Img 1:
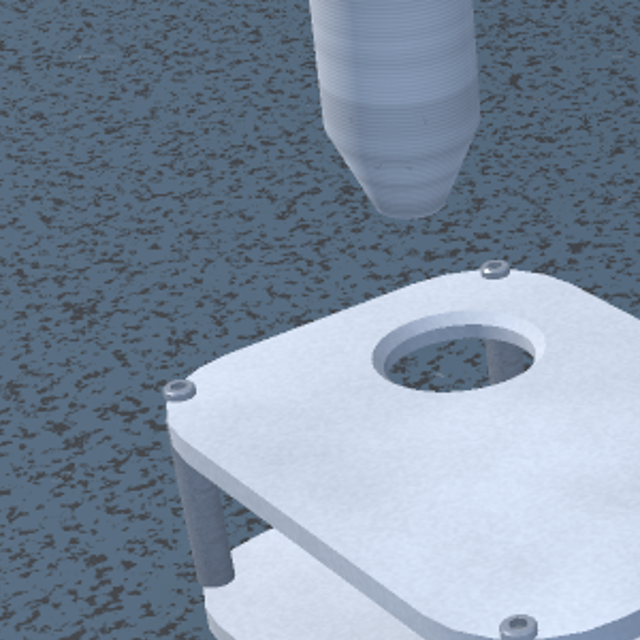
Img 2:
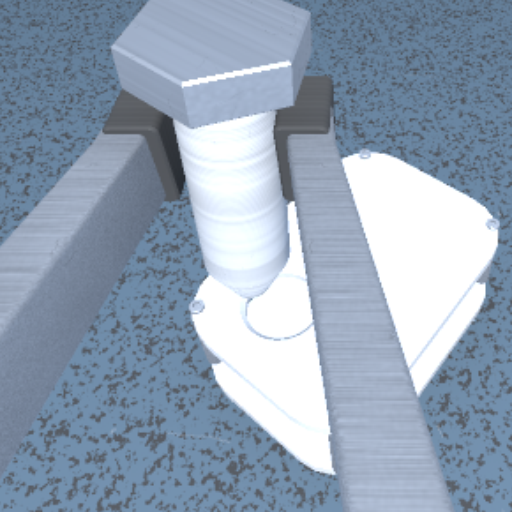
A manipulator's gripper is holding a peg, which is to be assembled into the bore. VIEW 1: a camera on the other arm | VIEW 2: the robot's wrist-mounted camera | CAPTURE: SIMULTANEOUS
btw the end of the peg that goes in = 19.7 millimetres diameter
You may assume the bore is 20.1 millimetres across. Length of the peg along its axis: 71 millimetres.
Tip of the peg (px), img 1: (410, 202)
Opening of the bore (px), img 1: (459, 349)
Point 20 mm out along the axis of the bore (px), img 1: (442, 211)
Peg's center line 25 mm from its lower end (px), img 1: (393, 21)
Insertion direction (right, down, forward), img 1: [0.03, 0.85, 0.53]
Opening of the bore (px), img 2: (282, 301)
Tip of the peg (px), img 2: (251, 282)
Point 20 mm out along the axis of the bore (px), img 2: (273, 258)
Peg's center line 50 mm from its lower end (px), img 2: (229, 124)
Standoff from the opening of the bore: 19 mm
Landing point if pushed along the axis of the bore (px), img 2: (261, 321)
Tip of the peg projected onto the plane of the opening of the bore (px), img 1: (426, 330)
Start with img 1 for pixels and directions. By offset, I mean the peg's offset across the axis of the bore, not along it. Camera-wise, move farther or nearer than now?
Nearer
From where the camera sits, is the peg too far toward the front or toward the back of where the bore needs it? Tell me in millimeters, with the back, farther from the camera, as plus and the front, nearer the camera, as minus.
+7 mm
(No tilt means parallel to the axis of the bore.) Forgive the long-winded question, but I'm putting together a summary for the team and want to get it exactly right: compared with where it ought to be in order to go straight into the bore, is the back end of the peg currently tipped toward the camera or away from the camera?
Toward
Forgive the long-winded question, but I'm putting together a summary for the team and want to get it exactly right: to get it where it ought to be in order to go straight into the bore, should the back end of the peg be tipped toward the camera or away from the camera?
Away
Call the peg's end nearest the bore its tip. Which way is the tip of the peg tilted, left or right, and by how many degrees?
Left, 2 degrees
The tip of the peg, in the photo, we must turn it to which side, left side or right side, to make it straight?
right
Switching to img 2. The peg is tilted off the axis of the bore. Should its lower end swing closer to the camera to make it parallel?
No
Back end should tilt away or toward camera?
toward
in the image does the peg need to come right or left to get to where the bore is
right
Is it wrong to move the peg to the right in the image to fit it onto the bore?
No
